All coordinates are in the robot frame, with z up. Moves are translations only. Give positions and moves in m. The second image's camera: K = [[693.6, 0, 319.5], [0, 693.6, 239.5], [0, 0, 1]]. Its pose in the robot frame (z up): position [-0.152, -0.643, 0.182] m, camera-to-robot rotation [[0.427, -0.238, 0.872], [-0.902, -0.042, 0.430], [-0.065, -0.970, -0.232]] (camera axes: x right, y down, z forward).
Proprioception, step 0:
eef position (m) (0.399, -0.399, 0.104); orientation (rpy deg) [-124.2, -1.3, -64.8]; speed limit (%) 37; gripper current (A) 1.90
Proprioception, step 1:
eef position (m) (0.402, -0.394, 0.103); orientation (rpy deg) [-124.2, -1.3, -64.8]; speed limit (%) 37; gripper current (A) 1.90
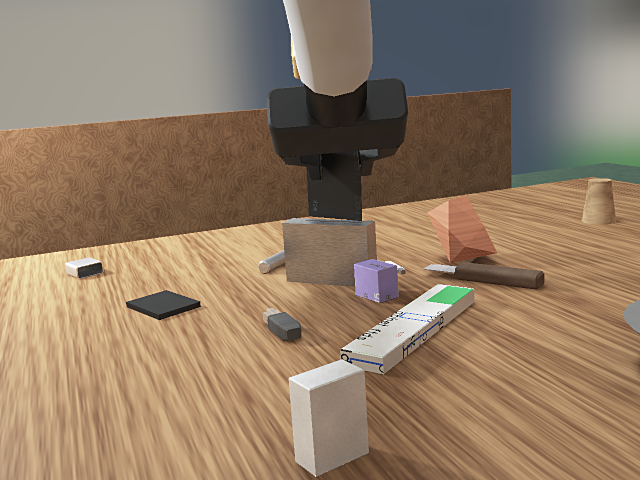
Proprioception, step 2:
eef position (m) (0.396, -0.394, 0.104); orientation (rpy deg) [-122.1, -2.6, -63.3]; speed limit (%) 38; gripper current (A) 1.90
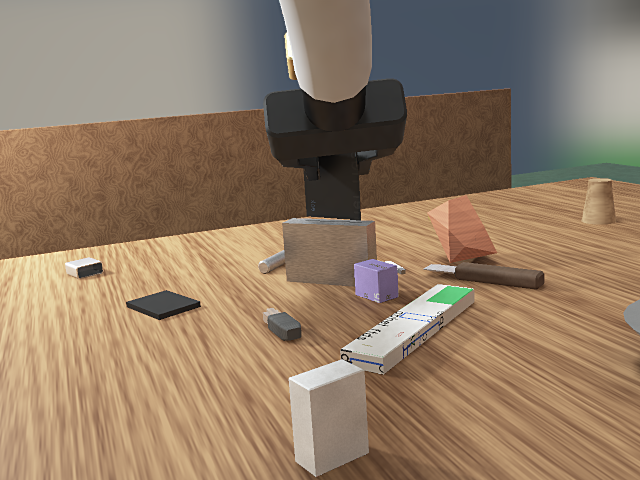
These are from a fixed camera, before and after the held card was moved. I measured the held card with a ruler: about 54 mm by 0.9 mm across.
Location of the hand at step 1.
(0.402, -0.394, 0.103)
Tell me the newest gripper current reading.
1.90 A
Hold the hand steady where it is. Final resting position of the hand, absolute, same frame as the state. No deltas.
(0.396, -0.394, 0.104)
